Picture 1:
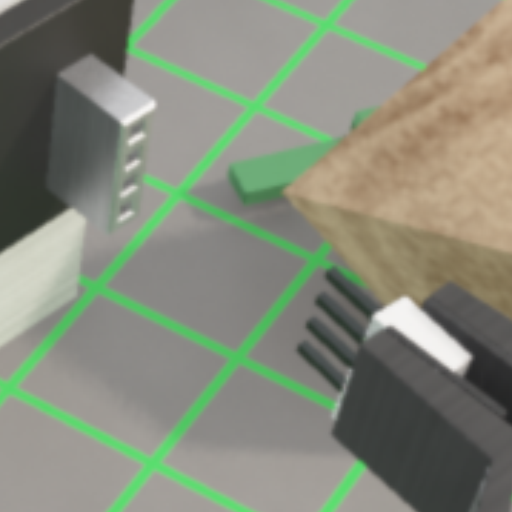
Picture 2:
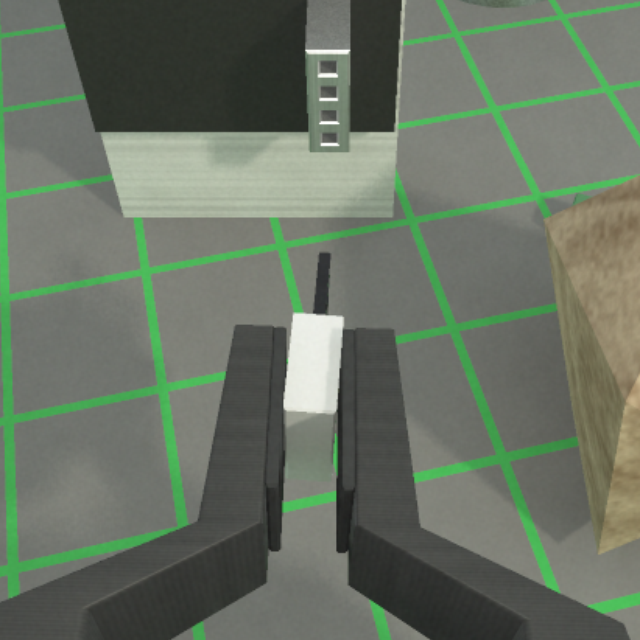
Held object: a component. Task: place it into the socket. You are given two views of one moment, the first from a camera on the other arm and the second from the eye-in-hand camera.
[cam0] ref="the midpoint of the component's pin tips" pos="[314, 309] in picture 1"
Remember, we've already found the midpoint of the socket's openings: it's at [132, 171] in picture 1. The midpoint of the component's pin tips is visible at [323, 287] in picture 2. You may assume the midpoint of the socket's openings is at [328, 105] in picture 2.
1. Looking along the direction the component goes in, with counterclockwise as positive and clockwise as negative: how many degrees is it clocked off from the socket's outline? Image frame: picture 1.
-2°
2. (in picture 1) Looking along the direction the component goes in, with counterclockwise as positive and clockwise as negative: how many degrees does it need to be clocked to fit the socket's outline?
2°
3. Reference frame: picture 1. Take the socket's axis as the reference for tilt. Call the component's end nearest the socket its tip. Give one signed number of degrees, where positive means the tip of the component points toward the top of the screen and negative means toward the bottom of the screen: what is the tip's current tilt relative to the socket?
5
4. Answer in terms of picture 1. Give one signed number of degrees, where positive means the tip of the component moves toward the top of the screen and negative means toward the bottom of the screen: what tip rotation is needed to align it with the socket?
-5
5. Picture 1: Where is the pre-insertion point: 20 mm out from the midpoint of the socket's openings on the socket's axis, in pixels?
[230, 246]
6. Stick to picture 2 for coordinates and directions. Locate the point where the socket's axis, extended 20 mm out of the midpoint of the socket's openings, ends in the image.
[326, 198]
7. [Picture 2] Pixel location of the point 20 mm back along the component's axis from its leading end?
[311, 422]
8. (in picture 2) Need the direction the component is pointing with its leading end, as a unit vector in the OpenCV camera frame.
[0.08, -0.82, 0.57]
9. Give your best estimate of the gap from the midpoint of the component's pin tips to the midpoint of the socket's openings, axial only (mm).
37 mm
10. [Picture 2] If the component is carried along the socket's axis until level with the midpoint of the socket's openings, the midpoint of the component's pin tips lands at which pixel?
[327, 103]
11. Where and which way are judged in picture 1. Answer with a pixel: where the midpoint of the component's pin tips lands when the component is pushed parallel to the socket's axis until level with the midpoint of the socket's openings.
[131, 169]
